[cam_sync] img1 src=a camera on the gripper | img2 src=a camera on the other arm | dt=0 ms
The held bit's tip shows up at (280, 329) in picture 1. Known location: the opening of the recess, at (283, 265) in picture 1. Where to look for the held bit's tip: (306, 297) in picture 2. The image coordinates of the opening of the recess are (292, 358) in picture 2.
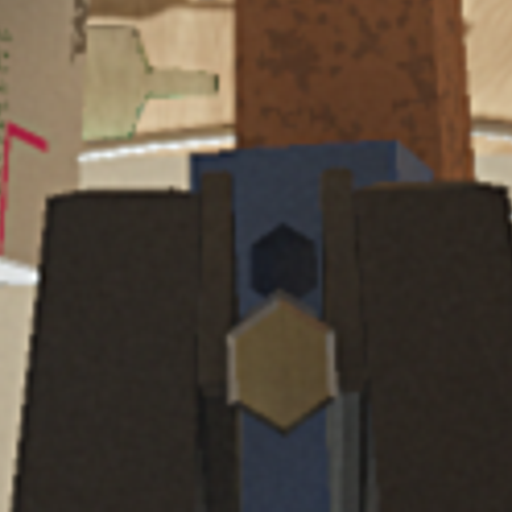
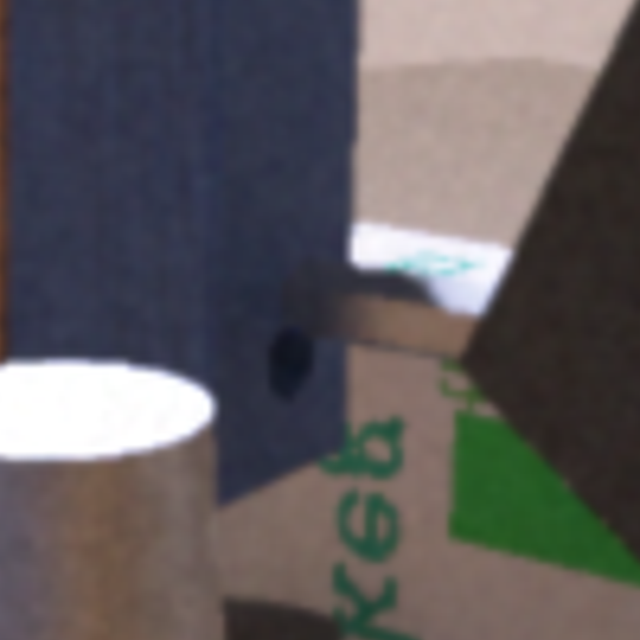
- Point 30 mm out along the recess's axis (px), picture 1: (175, 220)
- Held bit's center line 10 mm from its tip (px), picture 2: (396, 311)
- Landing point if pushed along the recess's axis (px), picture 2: (294, 294)
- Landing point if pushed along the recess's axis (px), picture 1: (284, 330)
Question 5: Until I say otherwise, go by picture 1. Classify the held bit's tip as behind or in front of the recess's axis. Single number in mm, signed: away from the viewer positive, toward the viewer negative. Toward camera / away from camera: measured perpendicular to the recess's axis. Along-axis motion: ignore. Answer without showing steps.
-2
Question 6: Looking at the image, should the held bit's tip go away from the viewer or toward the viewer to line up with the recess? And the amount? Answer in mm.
2 mm away
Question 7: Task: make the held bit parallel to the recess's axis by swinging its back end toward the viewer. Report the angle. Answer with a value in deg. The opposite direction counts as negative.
-16
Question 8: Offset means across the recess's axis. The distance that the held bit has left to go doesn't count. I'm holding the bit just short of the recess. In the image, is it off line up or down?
down
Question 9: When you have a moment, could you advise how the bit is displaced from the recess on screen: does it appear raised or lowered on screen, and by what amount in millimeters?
Lowered, 5 mm
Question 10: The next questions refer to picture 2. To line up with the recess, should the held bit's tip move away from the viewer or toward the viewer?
Away
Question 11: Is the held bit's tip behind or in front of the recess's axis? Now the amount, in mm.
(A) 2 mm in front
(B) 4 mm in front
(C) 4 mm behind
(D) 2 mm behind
A
